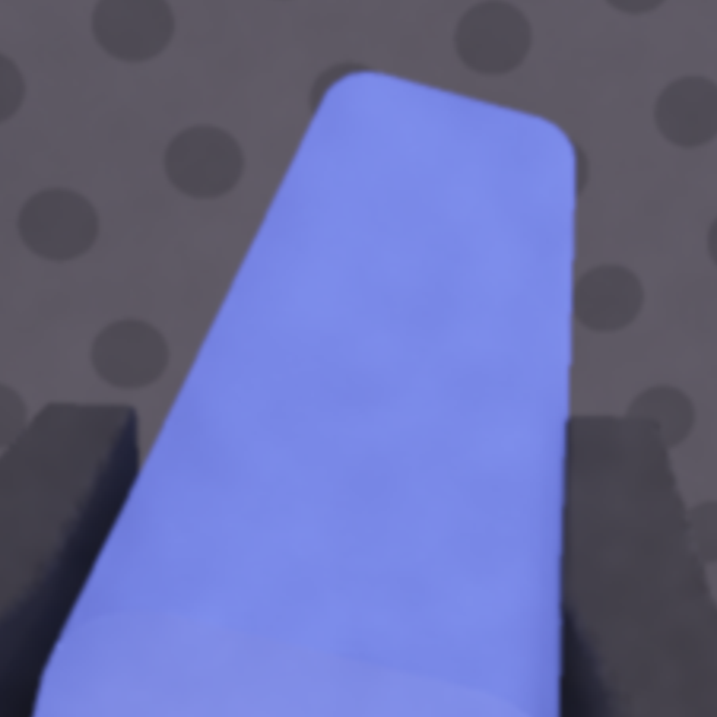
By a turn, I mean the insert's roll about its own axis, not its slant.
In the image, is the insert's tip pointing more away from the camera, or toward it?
away

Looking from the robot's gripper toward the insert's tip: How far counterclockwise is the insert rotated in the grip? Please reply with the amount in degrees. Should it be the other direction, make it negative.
-15

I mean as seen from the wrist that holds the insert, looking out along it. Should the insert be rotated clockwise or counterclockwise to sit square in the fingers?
counterclockwise

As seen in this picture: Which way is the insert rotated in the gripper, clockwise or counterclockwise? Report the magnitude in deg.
clockwise, 15 degrees

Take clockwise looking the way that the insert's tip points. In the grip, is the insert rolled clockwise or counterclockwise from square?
clockwise
